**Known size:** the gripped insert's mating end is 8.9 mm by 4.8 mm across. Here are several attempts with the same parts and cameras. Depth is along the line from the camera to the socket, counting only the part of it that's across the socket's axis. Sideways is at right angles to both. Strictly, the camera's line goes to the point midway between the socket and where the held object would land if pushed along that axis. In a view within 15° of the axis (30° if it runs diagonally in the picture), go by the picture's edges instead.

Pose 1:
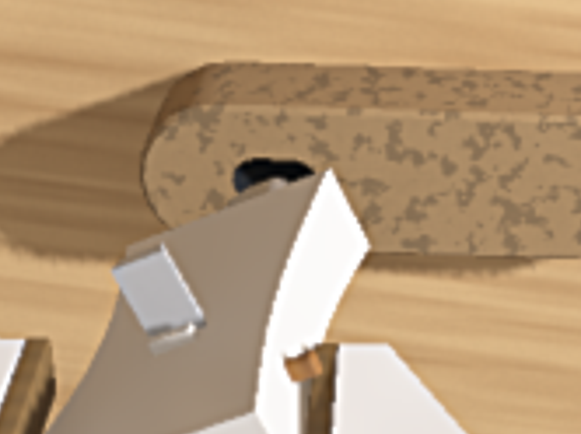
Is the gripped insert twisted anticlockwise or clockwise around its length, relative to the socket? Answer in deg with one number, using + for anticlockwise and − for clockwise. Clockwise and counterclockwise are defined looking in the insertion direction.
26
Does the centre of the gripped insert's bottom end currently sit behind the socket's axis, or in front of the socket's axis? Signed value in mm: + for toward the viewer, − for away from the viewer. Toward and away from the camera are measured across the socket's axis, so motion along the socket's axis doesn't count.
2.9
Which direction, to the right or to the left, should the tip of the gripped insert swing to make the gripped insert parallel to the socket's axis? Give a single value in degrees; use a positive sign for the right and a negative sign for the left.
-4
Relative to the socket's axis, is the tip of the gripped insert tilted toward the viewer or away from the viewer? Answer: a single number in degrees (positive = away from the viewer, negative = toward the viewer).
3
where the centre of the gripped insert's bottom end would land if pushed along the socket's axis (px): [274, 158]

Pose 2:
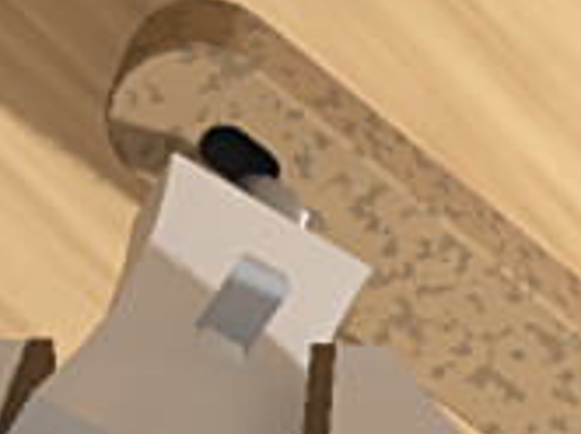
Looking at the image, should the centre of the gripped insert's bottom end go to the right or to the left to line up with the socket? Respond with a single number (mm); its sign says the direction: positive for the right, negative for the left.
-4.4
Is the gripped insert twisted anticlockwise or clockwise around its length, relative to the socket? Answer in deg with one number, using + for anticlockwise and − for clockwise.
12
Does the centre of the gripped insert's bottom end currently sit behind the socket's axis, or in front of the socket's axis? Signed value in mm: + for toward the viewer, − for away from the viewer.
-3.3
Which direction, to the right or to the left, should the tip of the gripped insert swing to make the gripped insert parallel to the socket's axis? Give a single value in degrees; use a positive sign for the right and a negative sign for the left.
-7
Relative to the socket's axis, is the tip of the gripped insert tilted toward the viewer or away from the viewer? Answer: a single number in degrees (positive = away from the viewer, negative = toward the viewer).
3
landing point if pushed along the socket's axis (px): [273, 189]

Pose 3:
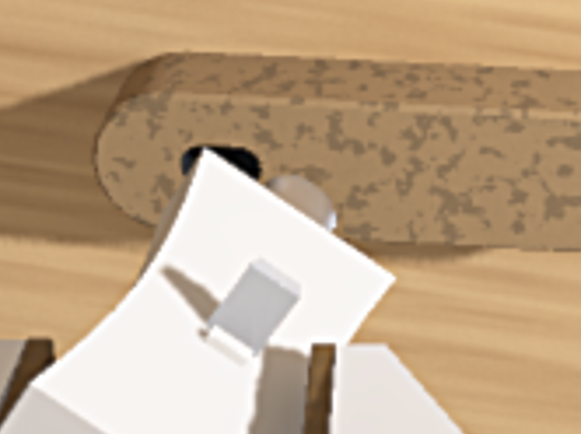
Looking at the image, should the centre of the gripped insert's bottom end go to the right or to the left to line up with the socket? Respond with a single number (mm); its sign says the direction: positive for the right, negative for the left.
-10.3
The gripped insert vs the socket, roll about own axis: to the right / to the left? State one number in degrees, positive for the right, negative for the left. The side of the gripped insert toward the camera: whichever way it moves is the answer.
31
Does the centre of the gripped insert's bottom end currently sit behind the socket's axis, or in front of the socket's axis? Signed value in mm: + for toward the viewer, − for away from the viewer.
8.6
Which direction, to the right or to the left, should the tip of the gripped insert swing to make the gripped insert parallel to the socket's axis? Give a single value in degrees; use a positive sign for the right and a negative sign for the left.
-8
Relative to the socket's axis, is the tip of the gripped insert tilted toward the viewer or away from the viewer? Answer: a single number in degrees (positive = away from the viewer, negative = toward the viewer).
1
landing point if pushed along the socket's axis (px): [320, 132]

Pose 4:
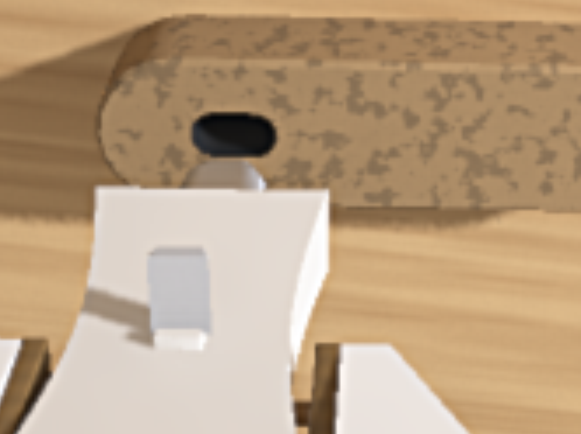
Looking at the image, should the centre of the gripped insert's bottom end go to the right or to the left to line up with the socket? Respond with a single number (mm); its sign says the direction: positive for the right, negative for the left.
0.0
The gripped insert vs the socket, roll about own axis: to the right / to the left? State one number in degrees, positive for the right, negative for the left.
0
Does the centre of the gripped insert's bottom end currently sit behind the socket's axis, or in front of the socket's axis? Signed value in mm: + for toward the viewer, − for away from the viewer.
0.0
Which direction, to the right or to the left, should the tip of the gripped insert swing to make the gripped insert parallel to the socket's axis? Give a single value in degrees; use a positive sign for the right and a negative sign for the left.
0
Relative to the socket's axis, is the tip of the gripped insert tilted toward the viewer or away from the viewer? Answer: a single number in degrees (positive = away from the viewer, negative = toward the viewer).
0
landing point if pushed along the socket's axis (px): [233, 135]

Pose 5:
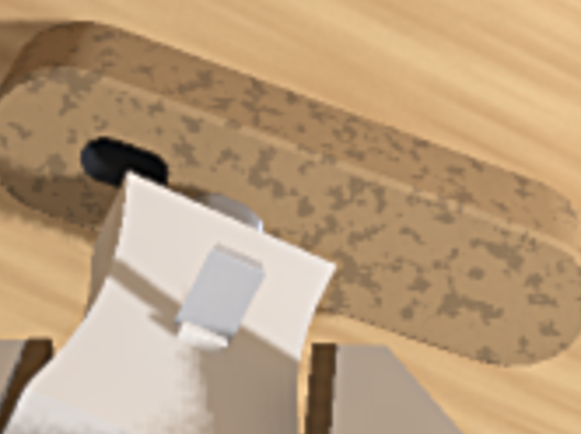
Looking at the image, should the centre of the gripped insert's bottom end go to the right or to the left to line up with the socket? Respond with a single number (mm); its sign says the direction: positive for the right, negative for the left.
-12.3
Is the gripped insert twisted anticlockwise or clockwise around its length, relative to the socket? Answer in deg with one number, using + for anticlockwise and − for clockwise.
-4
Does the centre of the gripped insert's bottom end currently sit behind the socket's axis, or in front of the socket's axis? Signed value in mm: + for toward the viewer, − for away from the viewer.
-1.8
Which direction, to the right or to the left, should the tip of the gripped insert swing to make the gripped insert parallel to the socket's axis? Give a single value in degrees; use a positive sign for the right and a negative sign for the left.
-2
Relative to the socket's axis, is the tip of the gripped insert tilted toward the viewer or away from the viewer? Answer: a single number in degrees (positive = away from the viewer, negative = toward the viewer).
8
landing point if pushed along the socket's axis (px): [228, 206]

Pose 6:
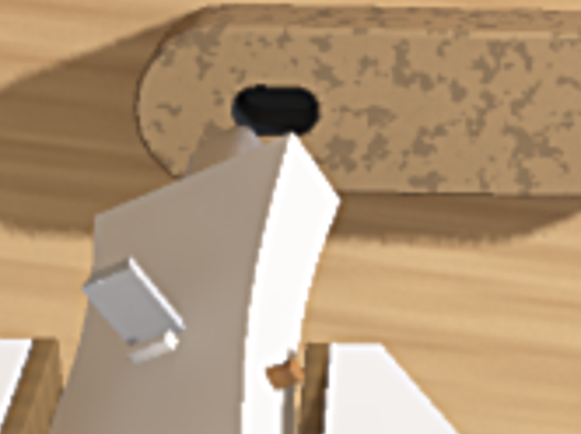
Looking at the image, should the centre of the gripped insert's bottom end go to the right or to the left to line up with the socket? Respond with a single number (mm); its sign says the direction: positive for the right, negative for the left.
3.7
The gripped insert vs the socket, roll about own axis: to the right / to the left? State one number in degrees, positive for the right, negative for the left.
-29
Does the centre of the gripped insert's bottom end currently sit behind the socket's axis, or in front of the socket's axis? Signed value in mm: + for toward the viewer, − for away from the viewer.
-3.5
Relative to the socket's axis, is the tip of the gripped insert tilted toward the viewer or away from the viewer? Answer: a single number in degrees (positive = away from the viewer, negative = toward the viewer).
-18
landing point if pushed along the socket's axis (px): [234, 129]

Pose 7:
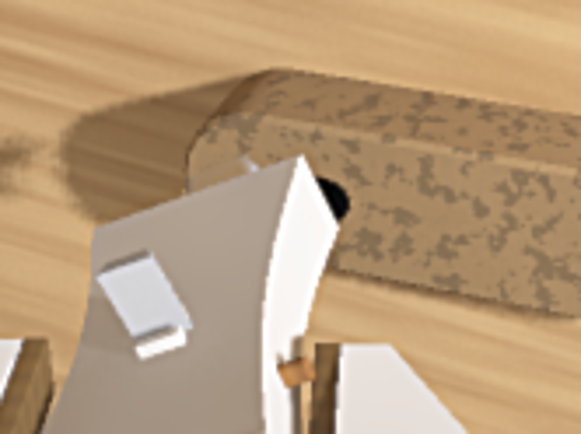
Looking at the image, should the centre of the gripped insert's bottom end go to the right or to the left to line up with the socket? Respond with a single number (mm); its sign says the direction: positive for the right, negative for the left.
9.2
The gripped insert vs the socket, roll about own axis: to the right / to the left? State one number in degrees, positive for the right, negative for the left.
-24
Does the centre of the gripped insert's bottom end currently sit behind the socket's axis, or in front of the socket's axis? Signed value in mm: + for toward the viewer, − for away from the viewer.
2.2
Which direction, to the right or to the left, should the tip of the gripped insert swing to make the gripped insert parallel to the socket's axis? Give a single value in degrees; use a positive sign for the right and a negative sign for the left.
14
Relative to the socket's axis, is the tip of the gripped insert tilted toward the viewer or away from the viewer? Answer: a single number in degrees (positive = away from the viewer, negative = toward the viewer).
9
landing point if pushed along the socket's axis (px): [253, 138]

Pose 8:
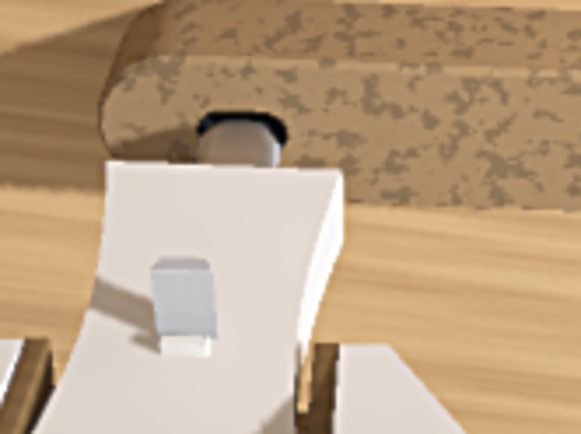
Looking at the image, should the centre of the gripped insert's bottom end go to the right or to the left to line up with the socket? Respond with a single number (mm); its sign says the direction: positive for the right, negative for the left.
0.1
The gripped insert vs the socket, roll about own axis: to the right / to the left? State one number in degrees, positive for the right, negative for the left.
0
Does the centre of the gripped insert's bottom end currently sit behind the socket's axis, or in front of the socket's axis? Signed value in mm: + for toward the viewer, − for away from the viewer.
0.2
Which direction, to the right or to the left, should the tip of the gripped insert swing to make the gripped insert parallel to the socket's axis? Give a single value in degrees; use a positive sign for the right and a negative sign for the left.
0
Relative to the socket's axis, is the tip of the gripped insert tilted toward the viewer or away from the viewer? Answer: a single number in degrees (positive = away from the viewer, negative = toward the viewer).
0
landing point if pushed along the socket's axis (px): [242, 130]
